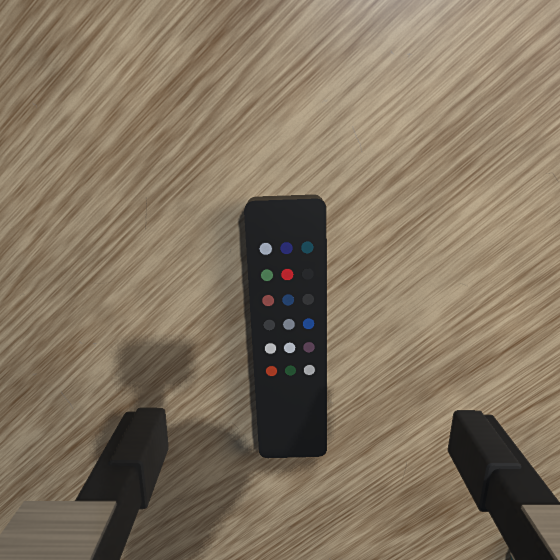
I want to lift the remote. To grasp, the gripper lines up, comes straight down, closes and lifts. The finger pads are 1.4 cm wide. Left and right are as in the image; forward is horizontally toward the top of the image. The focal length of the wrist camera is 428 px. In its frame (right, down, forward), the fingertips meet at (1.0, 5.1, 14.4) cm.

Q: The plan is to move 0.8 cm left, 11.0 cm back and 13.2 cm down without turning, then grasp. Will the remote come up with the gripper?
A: Yes.
